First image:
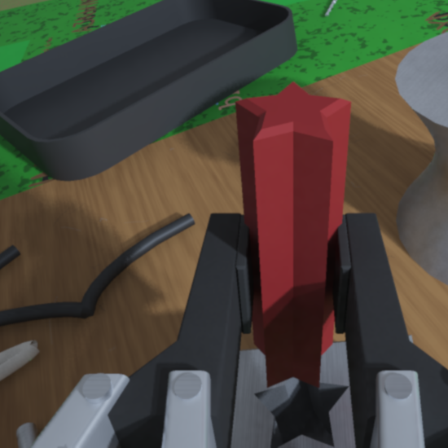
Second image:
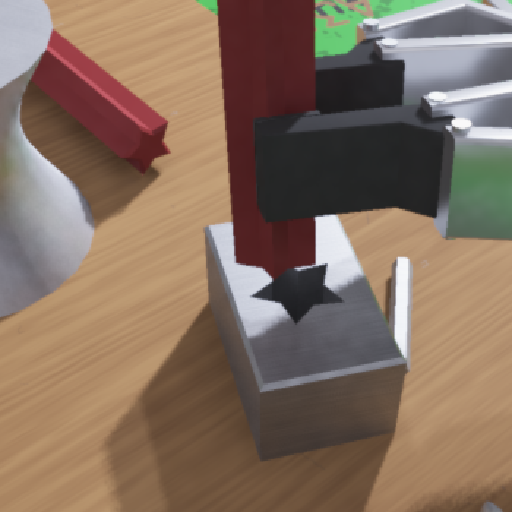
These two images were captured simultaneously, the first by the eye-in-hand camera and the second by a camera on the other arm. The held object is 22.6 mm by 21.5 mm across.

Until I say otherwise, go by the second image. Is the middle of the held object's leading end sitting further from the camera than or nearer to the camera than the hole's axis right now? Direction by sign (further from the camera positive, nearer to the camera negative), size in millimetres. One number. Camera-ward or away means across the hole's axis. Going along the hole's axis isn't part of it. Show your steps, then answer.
The second image: tip at [276, 260], hole at [297, 288]
The first image: tip at [293, 357], hole at [301, 405]
Let g be the gap along the axis, d the offset away from the second image's camera, and s the offset to the right in the second image
s ≈ -6.5 mm
In the second image it looks 7.8 mm out along the axis: 0.72 g + 0.69 d + 0.01 s = 7.8
In the first image it looks 12.2 mm out along the axis: 0.48 g - 0.45 d - 0.76 s = 12.2
Solving: g = 13.0 mm, d = -2.2 mm
Answer: -2.2
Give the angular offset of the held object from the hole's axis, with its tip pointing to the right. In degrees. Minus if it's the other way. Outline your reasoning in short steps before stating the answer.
Tip at [276, 260]
50 mm back along its center line: [270, 92]
If it were straight, that would be at [278, 107]
The difference has a component of 8.6 px to the left
At about 4.07 px/mm, that's 8.6 / 4.07 = 2.1 mm
Its top leans asin(2.1 / 50) = 2° that way, so its tip points to the right
Answer: 2
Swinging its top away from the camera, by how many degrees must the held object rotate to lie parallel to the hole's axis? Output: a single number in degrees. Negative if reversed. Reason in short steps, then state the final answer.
Tip at [276, 260]
50 mm back along its center line: [270, 92]
If it were straight, that would be at [278, 107]
The difference has a component of 16.3 px further from the camera
At about 2.31 px/mm, that's 16.3 / 2.31 = 7.1 mm
Its top leans asin(7.1 / 50) = 8° that way, so its tip points nearer to the camera
Answer: -8
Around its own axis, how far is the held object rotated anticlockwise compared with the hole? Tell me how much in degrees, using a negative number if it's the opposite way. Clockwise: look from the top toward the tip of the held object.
0
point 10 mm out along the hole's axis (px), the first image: [296, 386]
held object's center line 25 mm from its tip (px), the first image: [293, 301]
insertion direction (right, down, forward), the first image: [0.15, 0.79, 0.59]
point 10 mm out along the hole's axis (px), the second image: [298, 263]
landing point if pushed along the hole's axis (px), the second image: [275, 293]
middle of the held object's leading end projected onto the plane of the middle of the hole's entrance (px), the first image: [299, 382]
